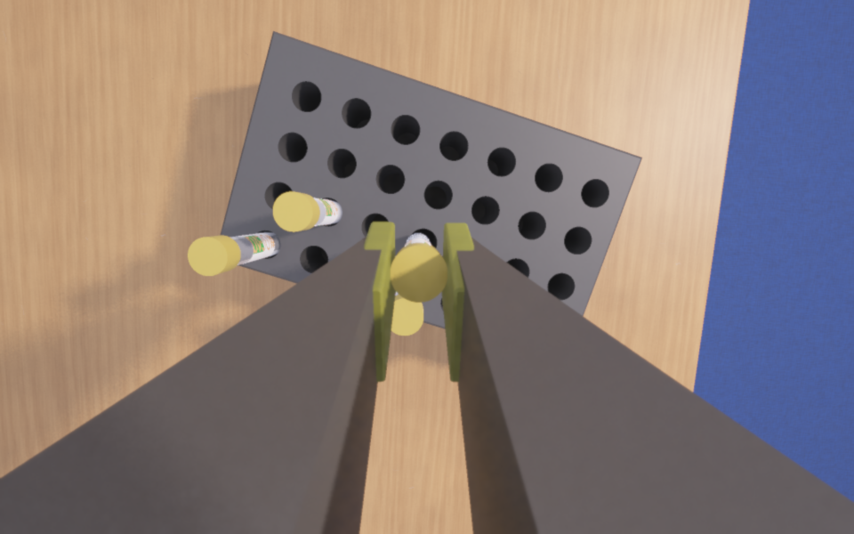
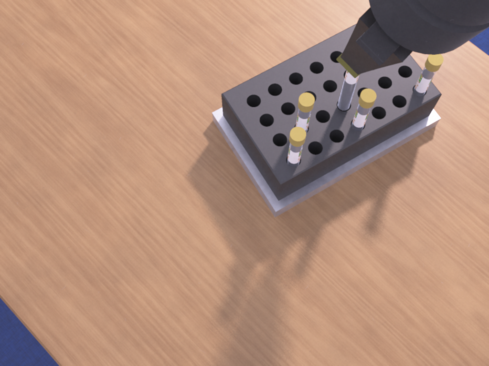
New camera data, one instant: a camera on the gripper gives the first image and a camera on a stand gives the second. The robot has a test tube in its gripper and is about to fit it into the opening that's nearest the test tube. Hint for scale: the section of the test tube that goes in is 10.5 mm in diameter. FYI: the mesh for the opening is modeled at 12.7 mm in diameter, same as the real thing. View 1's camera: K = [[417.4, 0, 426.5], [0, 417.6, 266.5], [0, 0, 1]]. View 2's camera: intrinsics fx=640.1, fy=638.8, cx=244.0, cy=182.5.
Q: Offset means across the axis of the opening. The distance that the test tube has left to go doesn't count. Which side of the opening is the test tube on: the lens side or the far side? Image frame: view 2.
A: the lens side

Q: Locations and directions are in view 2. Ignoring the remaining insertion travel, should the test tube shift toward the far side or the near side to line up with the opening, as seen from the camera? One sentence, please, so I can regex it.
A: It should shift toward the far side.
